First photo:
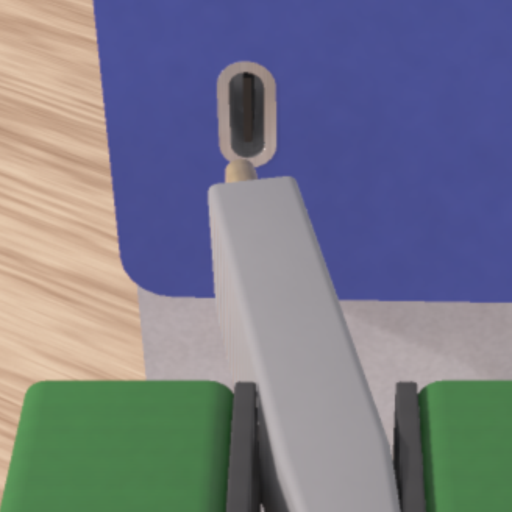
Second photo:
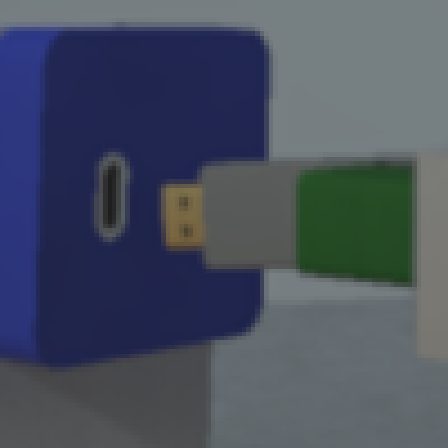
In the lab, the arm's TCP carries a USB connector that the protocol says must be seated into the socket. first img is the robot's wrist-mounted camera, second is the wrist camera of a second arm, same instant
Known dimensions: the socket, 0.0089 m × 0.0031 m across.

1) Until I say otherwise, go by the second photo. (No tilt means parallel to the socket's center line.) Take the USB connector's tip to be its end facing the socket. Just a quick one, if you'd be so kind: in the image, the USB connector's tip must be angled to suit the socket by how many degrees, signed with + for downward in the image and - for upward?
-7°
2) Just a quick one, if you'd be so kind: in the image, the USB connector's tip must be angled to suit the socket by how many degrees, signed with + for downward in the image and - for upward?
-7°
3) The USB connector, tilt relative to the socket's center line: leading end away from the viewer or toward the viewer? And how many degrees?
Toward, 10 degrees
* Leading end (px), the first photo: (241, 201)
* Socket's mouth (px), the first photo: (247, 115)
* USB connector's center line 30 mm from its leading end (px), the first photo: (307, 427)
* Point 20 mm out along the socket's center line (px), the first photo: (235, 258)
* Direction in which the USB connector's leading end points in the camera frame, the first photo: [-0.19, -0.62, 0.76]
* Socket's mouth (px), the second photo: (111, 196)
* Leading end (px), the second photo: (168, 216)
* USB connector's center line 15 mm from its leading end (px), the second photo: (272, 213)
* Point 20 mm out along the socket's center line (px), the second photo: (227, 209)
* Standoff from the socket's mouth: 10.1 mm
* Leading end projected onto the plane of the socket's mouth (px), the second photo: (110, 210)
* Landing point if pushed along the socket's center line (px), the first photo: (246, 132)
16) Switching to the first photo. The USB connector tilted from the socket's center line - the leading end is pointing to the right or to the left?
Left
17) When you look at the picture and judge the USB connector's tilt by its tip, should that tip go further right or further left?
The tip should go further right.
